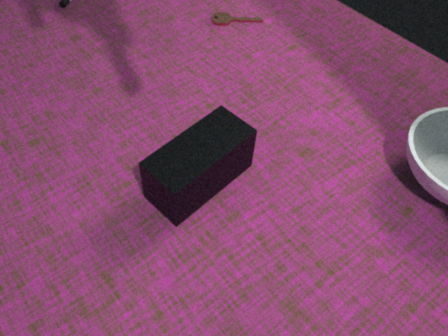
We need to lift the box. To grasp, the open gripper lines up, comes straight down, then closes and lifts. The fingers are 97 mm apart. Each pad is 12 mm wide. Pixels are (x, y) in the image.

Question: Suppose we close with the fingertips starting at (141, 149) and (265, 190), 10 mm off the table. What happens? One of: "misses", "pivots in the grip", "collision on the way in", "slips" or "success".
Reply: success
